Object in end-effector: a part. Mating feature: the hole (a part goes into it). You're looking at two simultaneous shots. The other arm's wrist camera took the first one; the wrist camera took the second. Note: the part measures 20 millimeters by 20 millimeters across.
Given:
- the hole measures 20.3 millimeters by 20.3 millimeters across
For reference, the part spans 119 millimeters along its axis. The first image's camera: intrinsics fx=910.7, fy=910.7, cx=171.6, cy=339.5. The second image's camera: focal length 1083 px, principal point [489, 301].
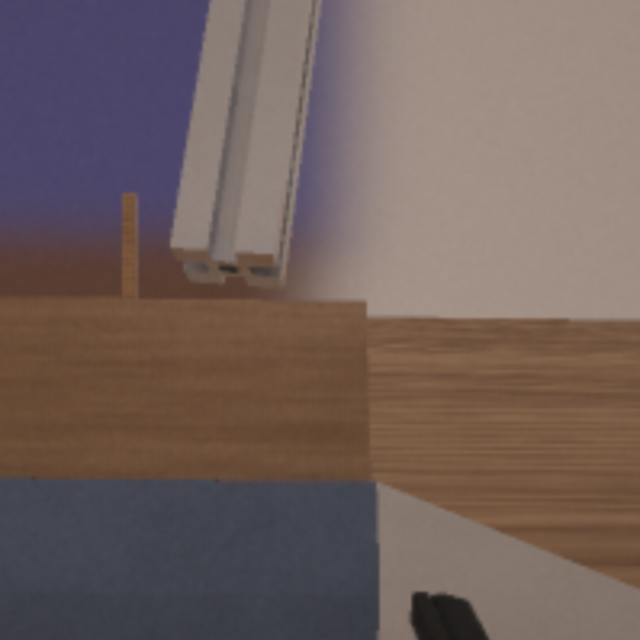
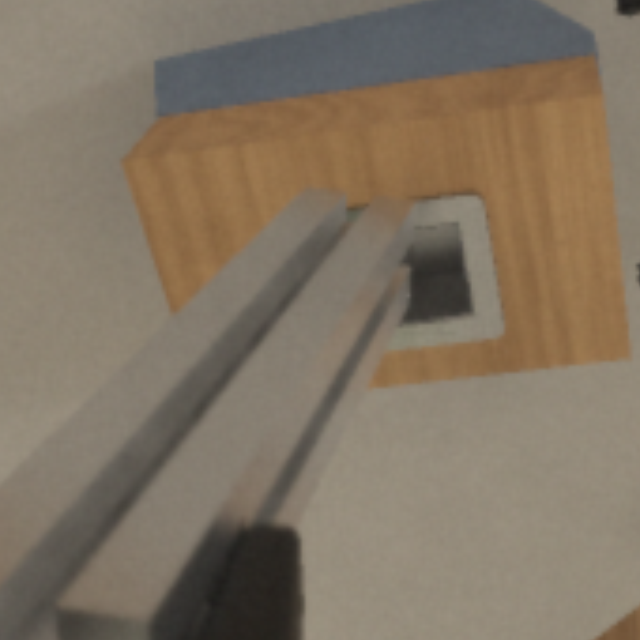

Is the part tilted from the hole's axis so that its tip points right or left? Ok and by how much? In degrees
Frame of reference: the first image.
Left, 8.3°

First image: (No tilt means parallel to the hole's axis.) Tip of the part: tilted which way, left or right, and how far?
8.3° to the left

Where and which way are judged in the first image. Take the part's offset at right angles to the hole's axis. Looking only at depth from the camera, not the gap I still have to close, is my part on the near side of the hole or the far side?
It's on the far side.

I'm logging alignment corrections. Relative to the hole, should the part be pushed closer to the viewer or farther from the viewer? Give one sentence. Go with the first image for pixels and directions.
It should be pushed closer to the viewer.

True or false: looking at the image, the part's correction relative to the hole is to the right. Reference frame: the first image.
False

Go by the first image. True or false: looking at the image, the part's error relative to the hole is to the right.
True

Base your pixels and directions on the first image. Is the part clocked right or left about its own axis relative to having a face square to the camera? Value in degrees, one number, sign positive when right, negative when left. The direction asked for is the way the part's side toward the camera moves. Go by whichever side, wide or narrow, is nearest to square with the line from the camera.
-11.9

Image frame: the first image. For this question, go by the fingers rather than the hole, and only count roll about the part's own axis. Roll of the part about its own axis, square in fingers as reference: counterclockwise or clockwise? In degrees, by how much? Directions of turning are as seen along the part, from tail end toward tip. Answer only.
Clockwise, 3.4°

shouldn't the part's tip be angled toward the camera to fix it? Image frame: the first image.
no

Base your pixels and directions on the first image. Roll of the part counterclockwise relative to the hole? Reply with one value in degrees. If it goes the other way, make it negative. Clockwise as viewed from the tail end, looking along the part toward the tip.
-13.8

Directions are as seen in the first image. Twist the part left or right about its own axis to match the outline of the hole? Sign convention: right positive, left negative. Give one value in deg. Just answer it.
13.8
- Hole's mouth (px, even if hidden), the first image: [151, 336]
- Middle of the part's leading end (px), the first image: [228, 268]
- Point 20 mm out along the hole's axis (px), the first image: [152, 235]
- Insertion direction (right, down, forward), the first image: [-0.01, 0.98, -0.18]
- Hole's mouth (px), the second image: [414, 277]
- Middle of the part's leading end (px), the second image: [358, 246]
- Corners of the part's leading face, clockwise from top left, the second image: [306, 186], [416, 200], [408, 304], [303, 290]
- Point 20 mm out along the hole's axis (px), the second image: [405, 328]
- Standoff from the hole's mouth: 15.0 mm
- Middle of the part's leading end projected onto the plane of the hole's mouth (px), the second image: [368, 212]
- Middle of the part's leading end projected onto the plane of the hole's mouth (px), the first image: [228, 342]
